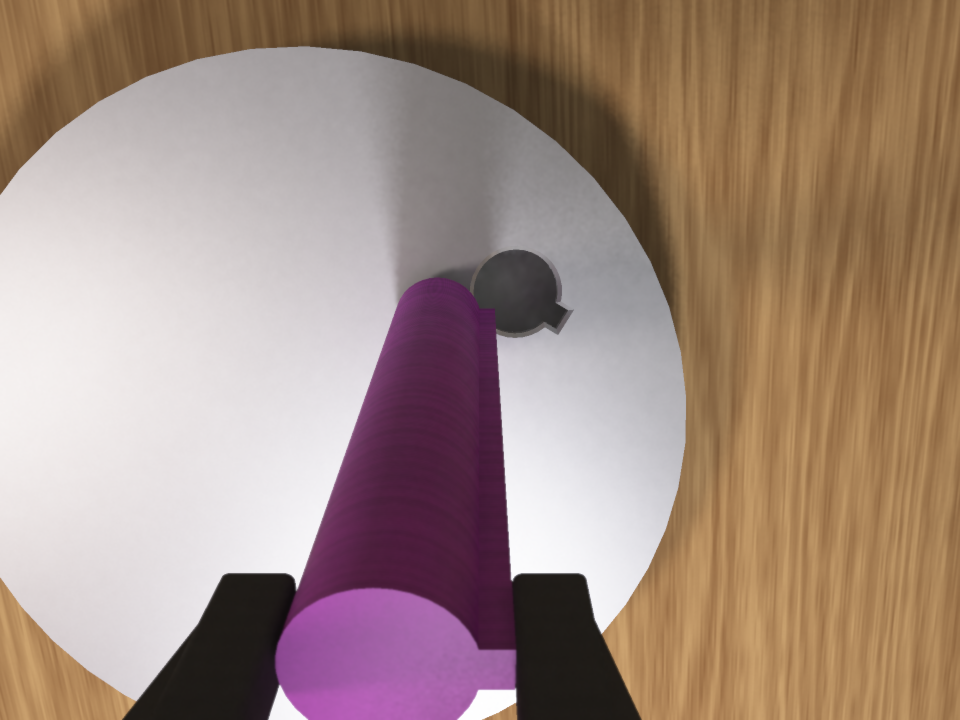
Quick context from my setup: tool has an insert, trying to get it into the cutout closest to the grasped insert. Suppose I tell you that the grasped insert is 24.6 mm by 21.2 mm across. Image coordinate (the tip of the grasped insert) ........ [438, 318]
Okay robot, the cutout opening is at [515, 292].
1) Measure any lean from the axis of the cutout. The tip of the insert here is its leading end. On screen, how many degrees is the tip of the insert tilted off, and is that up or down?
9°, up
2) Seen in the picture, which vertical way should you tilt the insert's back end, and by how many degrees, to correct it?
Up, 9°
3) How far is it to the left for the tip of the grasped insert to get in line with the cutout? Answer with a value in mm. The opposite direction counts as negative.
-20
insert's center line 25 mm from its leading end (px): [431, 357]
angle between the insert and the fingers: 0°
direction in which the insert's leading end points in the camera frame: [0.00, -0.38, 0.92]
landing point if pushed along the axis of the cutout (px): [438, 315]
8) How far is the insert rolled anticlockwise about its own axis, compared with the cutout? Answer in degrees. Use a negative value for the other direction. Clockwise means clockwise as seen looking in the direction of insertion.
31
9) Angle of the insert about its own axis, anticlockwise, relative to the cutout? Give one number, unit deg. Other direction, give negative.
31
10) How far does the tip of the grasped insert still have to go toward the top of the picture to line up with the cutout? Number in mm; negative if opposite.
6
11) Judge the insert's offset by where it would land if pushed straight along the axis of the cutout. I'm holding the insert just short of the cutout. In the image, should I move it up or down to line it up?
up
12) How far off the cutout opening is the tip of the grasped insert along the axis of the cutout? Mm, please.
Can't tell exactly from nearly end-on: roughly 0 to 18 mm. A side view would help.
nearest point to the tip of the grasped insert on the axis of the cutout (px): [517, 295]
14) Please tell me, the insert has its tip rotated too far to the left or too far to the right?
Too far to the right.
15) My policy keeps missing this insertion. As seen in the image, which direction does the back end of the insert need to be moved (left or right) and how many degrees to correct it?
Right, 2 degrees
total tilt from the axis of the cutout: 9°
